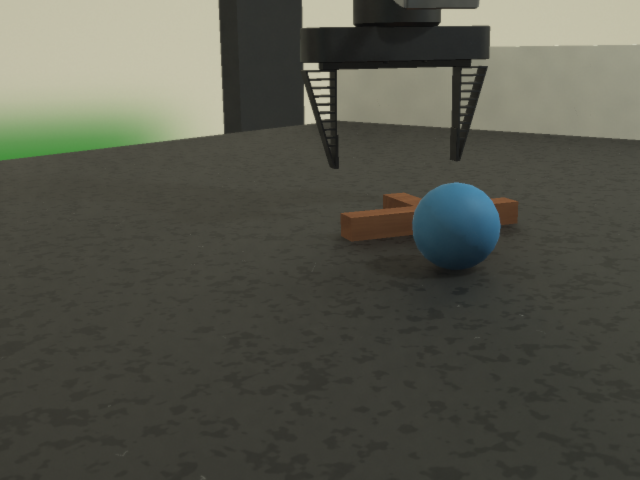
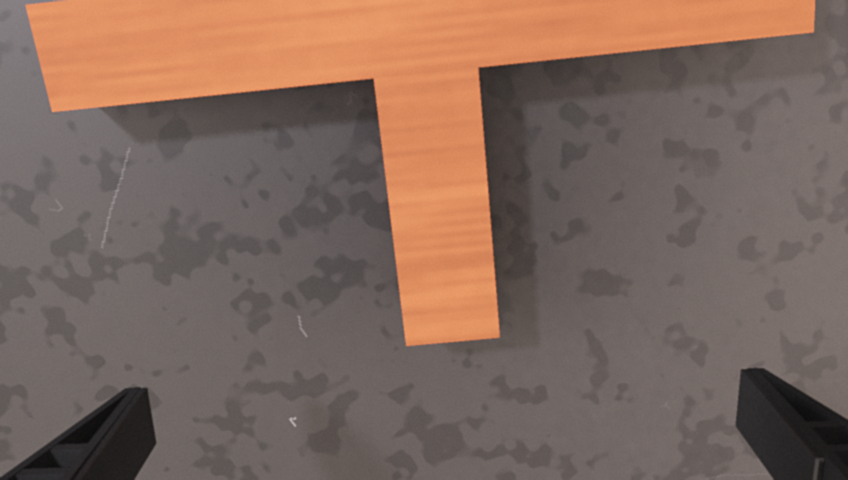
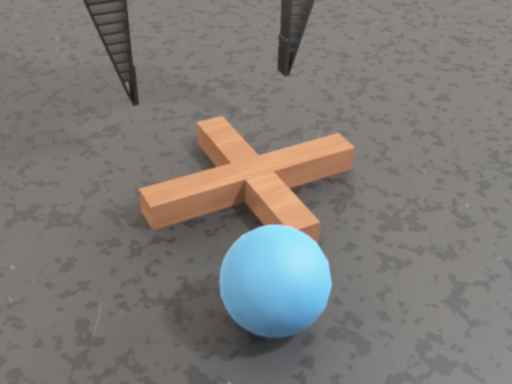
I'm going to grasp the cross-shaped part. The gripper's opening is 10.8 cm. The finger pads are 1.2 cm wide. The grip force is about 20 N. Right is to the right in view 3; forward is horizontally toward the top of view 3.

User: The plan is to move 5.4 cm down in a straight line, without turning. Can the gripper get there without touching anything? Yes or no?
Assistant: No
